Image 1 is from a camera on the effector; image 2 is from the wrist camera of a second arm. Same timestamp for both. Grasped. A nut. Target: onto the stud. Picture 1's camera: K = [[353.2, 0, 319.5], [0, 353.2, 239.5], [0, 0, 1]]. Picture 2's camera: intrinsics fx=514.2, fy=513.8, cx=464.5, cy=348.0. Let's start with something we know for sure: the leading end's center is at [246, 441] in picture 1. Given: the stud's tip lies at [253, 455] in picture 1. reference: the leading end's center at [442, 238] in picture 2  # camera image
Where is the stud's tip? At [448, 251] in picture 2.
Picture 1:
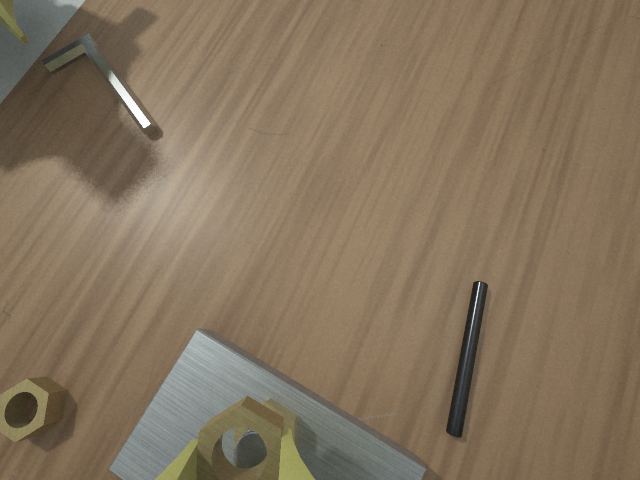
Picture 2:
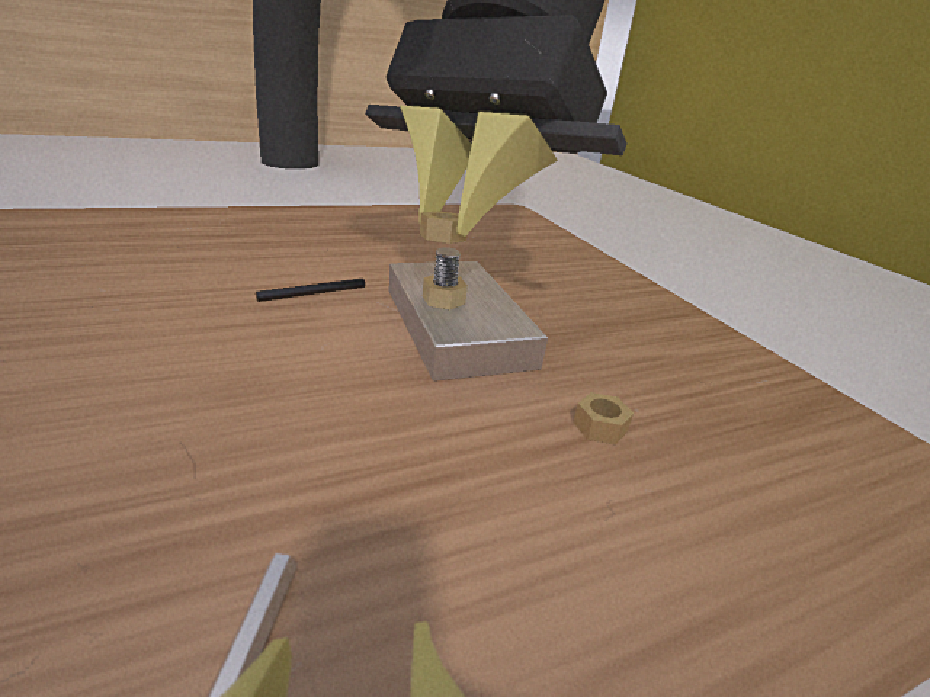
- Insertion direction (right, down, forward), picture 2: [-0.10, 0.86, 0.50]
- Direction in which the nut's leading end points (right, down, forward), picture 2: [-0.10, 0.91, 0.41]
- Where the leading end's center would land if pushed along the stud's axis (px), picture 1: [252, 434]
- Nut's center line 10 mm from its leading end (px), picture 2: [444, 216]
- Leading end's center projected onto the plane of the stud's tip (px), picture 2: [441, 253]
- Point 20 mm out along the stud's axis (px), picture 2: [452, 209]

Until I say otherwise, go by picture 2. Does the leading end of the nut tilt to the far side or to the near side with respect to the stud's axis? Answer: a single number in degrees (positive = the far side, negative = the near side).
-6

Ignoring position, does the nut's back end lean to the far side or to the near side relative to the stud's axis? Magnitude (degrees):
Far side, 6°
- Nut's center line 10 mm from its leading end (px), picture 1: [239, 456]
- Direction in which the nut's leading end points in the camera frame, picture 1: [-0.04, 0.20, 0.98]

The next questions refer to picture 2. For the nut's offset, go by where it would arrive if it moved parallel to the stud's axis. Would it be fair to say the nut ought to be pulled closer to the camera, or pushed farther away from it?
pushed
